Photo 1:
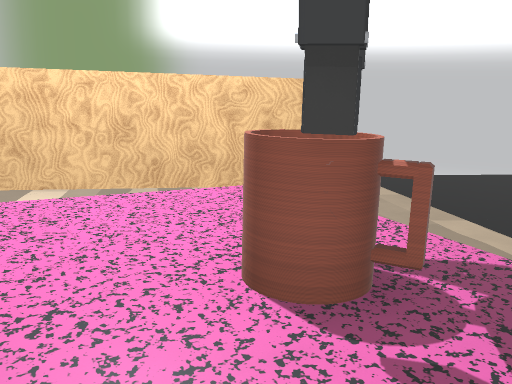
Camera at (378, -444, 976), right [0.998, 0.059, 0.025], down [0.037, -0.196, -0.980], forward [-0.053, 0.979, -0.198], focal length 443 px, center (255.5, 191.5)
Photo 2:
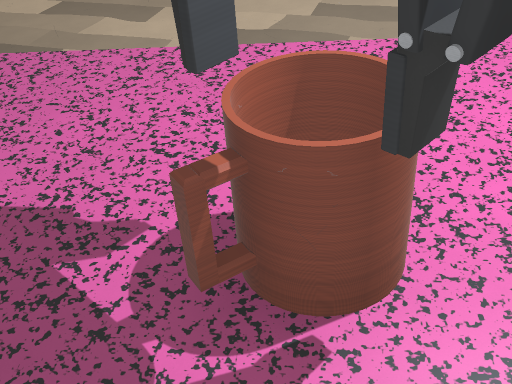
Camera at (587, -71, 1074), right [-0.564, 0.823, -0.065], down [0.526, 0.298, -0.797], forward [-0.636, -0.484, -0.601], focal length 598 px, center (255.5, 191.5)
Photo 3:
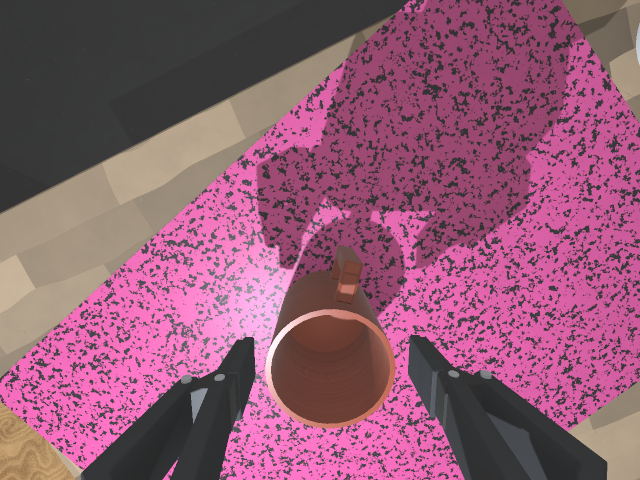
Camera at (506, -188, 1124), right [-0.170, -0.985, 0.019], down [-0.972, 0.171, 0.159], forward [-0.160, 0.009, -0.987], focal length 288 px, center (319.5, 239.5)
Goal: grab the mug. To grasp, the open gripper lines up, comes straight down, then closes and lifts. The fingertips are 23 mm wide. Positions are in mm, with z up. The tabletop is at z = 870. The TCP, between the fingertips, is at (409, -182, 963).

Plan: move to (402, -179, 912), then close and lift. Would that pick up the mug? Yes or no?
Yes
